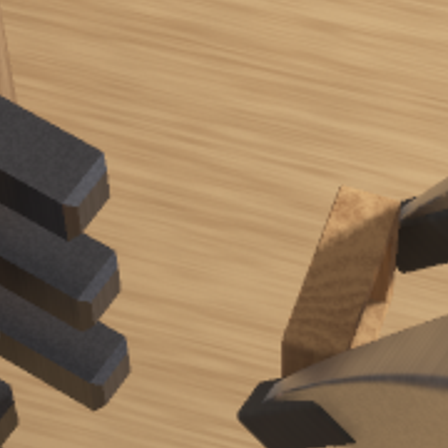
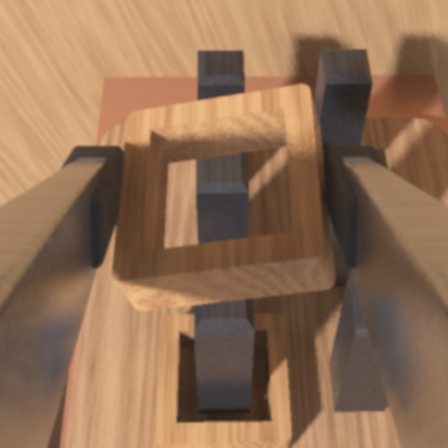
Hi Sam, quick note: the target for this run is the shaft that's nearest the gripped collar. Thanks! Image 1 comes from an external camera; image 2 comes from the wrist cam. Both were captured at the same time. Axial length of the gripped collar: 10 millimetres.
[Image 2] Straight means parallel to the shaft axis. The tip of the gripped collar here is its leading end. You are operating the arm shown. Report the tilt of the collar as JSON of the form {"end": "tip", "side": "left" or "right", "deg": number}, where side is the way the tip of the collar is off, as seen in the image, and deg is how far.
{"end": "tip", "side": "right", "deg": 14}
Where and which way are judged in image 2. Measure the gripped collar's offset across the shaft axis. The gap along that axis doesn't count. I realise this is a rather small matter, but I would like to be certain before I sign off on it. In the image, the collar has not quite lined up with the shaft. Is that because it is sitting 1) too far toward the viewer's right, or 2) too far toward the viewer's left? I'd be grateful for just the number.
1
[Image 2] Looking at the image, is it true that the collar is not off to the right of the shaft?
No
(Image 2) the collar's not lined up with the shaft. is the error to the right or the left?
to the right
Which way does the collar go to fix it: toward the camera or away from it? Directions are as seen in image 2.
Away from the camera, 7.1 mm.
